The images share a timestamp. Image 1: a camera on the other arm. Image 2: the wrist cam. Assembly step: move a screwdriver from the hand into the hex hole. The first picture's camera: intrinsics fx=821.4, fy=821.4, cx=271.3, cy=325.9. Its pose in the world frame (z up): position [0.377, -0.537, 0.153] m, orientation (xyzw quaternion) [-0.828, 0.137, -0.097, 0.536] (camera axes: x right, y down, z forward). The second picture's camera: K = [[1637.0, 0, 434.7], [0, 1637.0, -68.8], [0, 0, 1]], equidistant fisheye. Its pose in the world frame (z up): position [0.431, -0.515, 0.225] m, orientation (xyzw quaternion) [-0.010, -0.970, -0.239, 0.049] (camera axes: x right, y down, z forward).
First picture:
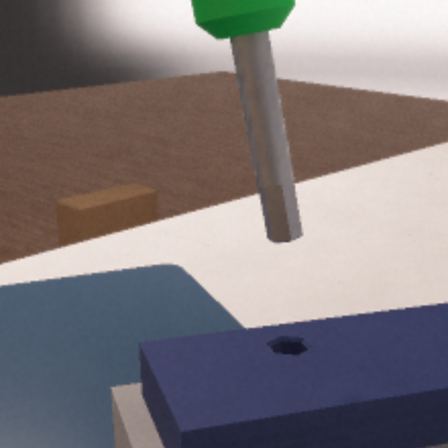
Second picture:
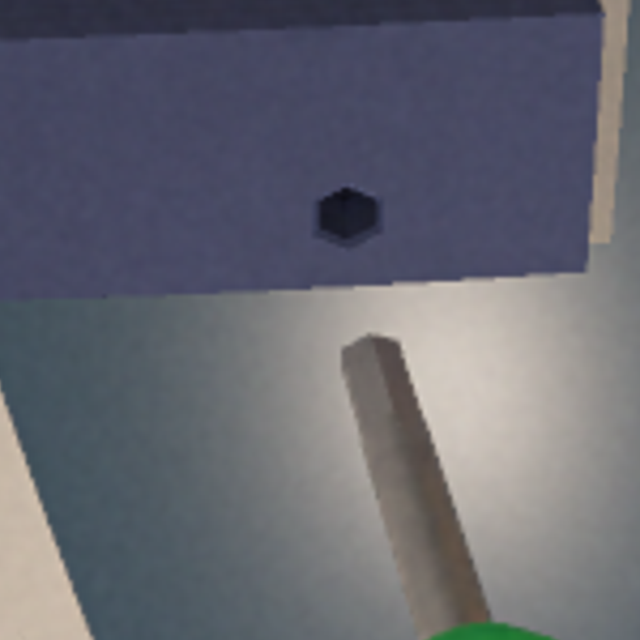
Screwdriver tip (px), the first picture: [285, 239]
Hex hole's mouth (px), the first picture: [289, 345]
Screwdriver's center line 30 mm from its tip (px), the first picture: [253, 61]
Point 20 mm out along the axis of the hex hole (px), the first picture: [291, 241]
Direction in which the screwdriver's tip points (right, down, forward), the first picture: [0.18, 0.93, 0.33]
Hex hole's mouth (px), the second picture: [347, 217]
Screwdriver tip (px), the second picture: [369, 352]
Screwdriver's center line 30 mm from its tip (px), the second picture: [450, 614]
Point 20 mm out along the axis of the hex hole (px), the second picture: [359, 344]
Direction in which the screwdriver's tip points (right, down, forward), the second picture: [-0.25, -0.56, 0.79]
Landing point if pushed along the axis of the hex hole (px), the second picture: [355, 223]
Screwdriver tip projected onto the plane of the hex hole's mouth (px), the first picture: [283, 344]

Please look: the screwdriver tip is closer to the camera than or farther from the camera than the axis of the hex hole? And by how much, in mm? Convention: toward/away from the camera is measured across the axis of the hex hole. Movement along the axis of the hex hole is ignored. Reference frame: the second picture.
Farther, 0.9 mm

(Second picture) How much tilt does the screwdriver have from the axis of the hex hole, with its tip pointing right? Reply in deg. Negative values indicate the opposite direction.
-9

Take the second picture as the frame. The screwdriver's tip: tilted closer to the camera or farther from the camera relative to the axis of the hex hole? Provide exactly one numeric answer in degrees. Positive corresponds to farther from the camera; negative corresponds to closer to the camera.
-8

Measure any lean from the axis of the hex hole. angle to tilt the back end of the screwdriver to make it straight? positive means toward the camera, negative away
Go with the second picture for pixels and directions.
+8°

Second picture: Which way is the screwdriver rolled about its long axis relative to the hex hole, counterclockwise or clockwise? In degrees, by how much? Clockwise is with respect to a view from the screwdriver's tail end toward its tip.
0 deg
